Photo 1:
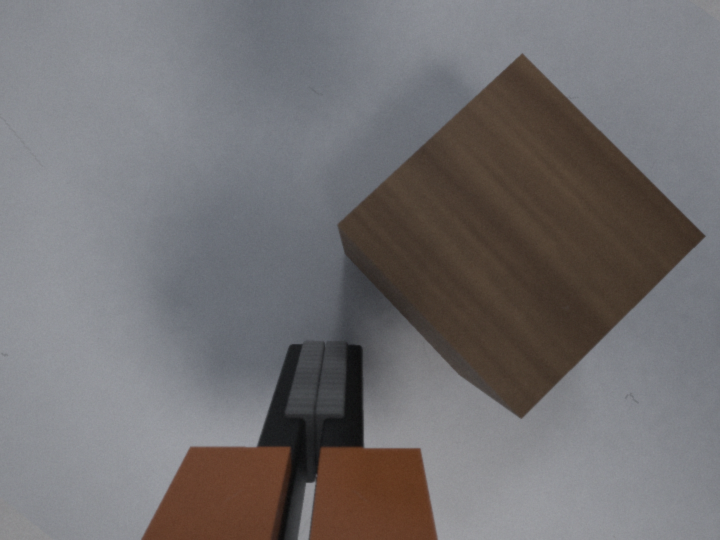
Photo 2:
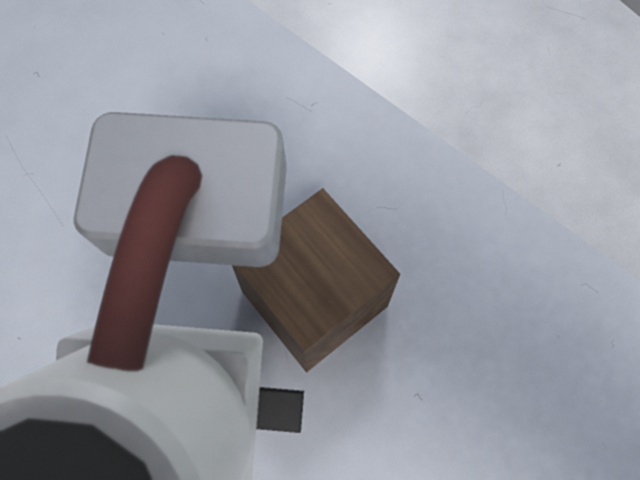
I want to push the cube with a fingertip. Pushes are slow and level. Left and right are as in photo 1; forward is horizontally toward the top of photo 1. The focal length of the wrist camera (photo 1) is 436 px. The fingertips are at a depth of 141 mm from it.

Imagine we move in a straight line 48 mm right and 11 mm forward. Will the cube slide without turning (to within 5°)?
No

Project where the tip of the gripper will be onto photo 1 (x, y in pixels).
(474, 335)

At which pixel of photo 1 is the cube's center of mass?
(484, 247)
